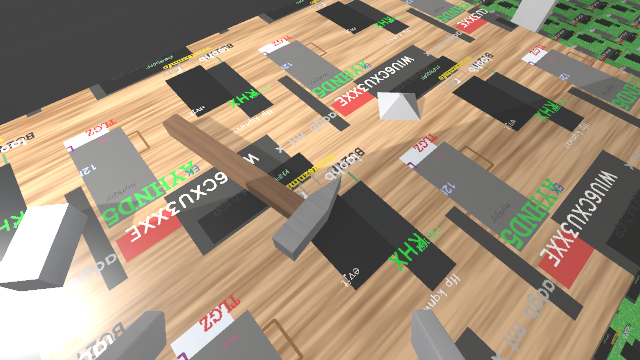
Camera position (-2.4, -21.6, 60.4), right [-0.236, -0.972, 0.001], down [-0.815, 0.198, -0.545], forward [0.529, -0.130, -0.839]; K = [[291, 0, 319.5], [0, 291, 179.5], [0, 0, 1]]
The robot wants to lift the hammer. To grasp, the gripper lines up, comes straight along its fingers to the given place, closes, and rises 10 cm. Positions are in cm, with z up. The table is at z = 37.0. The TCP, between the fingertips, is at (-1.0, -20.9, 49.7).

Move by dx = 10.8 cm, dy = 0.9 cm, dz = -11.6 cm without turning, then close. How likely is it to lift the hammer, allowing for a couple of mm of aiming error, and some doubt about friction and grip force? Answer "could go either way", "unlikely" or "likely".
unlikely

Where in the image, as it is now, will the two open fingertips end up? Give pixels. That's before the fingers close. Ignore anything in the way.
(221, 208) and (314, 208)

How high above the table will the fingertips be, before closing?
1.1 cm

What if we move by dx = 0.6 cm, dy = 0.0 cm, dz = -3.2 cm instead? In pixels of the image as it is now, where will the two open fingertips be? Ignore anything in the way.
(200, 319) and (385, 318)

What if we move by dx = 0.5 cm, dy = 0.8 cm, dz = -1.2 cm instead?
(160, 321) and (376, 320)

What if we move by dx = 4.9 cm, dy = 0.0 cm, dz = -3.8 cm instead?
(202, 234) and (354, 233)
